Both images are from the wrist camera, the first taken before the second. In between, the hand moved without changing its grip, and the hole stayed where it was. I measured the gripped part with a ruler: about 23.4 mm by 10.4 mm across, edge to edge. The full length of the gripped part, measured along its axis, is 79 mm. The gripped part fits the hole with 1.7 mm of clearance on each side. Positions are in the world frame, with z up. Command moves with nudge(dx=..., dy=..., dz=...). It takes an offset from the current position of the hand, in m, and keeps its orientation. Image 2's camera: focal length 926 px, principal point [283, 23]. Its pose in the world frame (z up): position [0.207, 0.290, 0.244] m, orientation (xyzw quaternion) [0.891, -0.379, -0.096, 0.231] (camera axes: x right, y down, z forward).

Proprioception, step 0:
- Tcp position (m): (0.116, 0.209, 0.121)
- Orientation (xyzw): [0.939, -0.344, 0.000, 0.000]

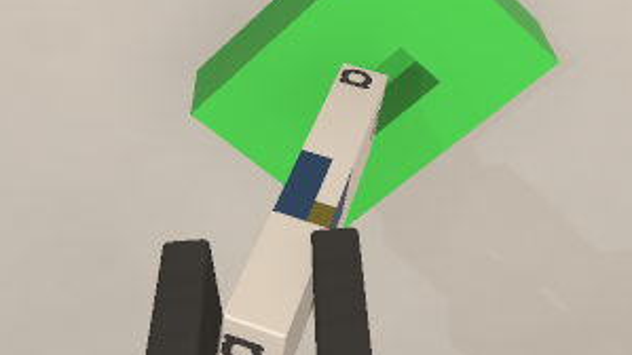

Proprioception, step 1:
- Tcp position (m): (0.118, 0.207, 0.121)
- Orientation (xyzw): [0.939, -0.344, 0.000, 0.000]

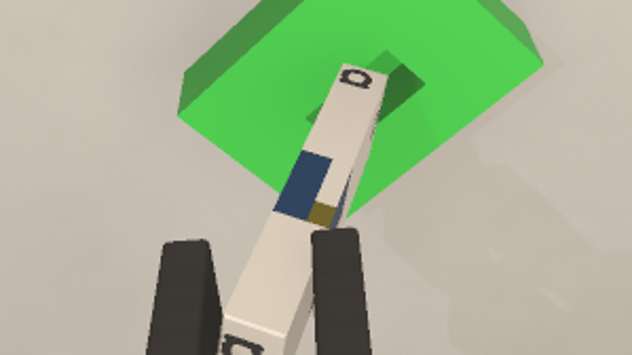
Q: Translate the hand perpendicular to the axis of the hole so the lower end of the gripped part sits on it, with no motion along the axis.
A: nudge(dx=0.000, dy=-0.003, dz=0.000)

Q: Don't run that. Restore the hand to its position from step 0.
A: nudge(dx=-0.002, dy=0.002, dz=0.000)
